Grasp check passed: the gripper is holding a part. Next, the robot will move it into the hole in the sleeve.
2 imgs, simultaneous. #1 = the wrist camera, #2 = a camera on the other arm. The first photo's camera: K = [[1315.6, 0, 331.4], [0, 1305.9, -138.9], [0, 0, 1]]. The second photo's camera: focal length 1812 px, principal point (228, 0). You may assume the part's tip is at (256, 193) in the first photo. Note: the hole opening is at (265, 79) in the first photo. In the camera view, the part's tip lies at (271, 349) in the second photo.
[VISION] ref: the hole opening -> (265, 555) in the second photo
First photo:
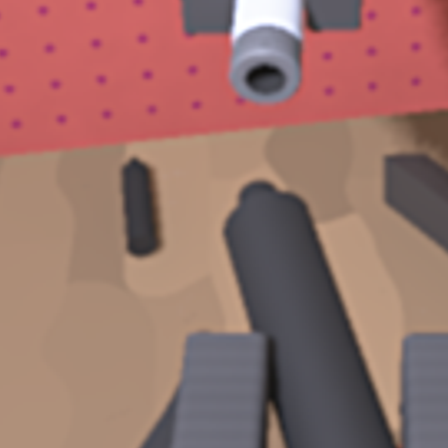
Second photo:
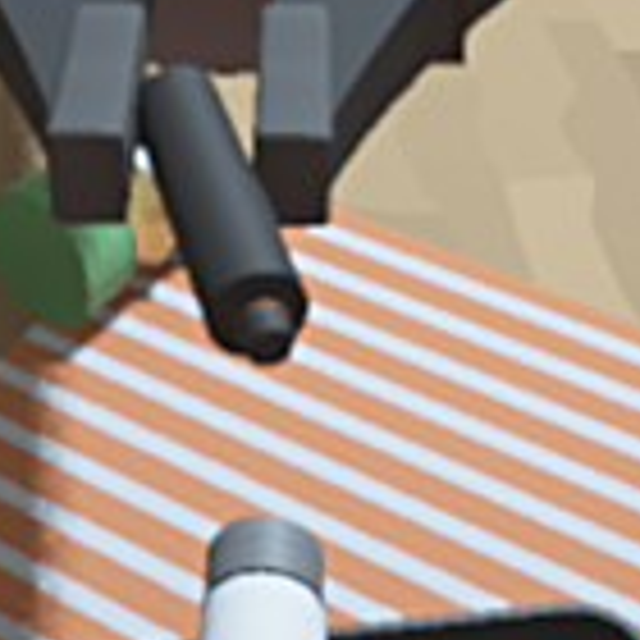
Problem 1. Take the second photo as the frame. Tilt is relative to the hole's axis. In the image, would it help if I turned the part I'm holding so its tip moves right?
No
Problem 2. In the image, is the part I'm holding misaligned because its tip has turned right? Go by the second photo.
Yes
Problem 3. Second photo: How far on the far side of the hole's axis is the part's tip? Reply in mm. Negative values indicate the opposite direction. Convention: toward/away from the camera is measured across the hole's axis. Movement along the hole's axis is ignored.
-2
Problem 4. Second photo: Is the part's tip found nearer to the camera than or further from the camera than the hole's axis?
Nearer
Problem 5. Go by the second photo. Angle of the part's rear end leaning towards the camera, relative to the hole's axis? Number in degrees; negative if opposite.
0.9
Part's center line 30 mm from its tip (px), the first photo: (323, 394)
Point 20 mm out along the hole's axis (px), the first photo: (257, 185)
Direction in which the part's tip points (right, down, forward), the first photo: [-0.28, -0.49, 0.83]
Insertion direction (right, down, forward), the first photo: [0.01, -0.53, 0.85]
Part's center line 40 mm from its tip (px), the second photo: (182, 123)
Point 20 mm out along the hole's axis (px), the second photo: (272, 396)
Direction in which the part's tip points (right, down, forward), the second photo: [0.24, 0.48, -0.84]
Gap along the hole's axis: 24 mm
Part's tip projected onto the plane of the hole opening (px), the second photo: (263, 533)
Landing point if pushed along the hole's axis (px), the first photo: (266, 65)
